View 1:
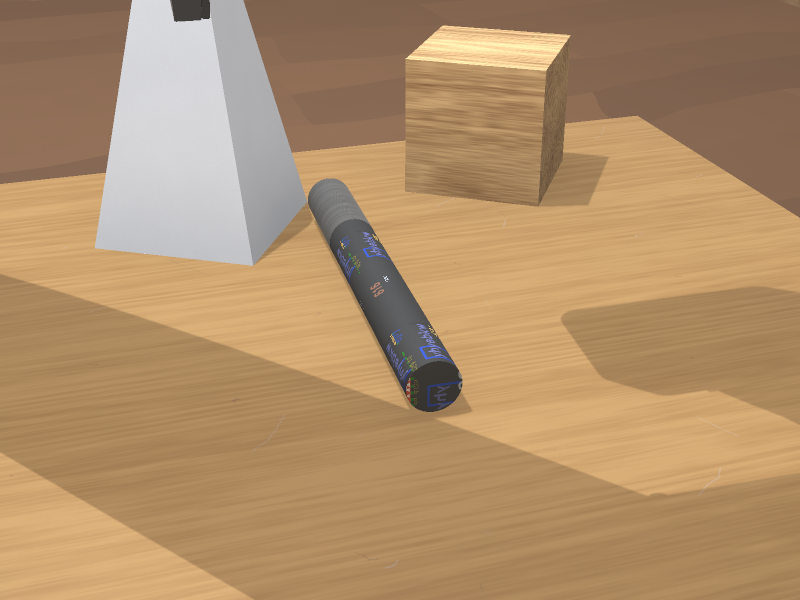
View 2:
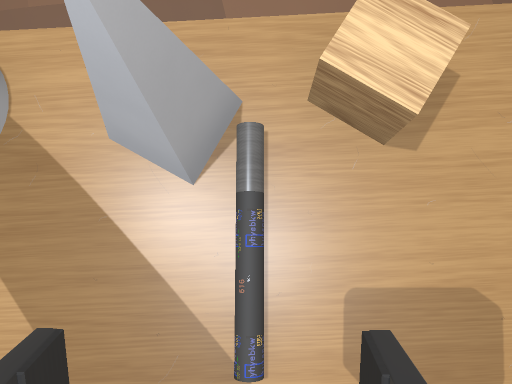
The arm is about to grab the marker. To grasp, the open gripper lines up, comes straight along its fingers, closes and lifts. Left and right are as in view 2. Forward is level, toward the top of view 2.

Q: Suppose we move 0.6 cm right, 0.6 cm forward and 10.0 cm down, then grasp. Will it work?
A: Yes
